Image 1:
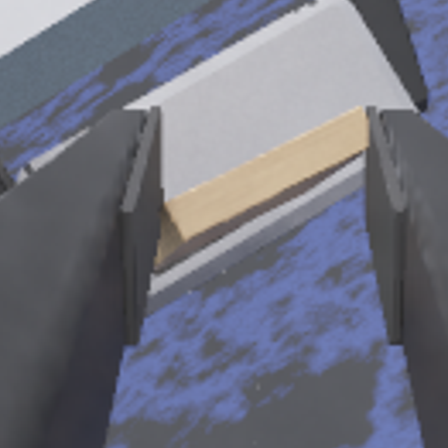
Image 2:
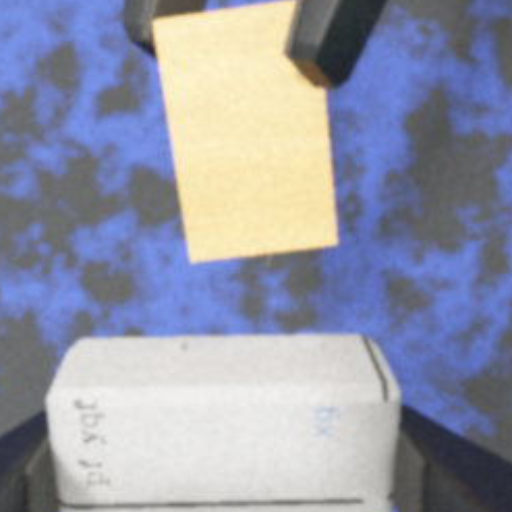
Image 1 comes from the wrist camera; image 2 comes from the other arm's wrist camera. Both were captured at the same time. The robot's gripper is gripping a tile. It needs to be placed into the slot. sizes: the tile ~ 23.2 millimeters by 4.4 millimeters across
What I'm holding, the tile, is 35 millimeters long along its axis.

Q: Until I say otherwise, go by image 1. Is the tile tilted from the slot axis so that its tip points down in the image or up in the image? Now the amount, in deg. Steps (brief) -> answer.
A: Tip at [219, 217]
30 mm back along its center line: [264, 180]
If it were straight, that would be at [234, 195]
The difference has a component of 16.2 px up in the image
At about 9.46 px/mm, that's 16.2 / 9.46 = 1.7 mm
Its back end leans asin(1.7 / 30) = 3° that way, so its tip points down in the image
Answer: down, 3°
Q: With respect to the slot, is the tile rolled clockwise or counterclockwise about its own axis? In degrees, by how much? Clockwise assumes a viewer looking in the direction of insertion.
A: clockwise, 4°
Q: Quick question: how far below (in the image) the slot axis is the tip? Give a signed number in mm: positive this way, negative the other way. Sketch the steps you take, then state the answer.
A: Tip at [219, 217], slot at [222, 217]
Gap along the axis ≈ 15.8 mm
Pushed straight in, it lands at [212, 226]
Its miss has a component of 9.6 px down in the image
Scale that way ≈ 7.32 px/mm
Offset = 9.6 / 7.32 = 1.3 mm
Answer: 1.3
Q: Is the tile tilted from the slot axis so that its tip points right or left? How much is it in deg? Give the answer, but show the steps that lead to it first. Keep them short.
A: Tip at [219, 217]
30 mm back along its center line: [264, 180]
If it were straight, that would be at [234, 195]
The difference has a component of 30.2 px right
At about 9.49 px/mm, that's 30.2 / 9.49 = 3.2 mm
Its back end leans asin(3.2 / 30) = 6° that way, so its tip points left
Answer: left, 6°
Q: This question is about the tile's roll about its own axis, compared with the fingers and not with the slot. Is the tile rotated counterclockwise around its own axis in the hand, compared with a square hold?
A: yes
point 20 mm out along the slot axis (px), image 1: [231, 204]
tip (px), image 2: [263, 250]
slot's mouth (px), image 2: [252, 344]
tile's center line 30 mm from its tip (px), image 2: [239, 48]
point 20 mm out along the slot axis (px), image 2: [252, 224]
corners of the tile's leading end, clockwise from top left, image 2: [193, 255], [335, 238], [337, 244], [190, 262]
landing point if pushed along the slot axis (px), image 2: [263, 343]
